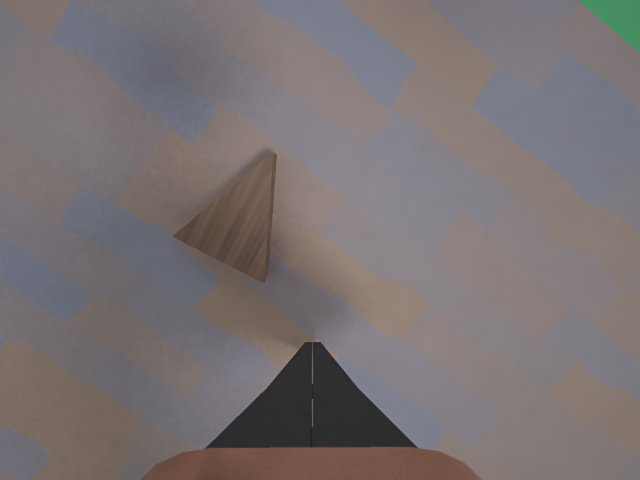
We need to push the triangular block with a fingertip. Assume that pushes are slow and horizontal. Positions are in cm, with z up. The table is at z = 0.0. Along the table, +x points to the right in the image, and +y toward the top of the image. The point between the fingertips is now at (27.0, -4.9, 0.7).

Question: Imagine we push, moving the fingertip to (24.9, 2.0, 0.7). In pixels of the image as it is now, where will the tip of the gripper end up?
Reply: (263, 194)

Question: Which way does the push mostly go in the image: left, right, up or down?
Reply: up

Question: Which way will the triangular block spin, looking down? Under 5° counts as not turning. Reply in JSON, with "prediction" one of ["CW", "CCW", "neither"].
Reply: {"prediction": "CCW"}
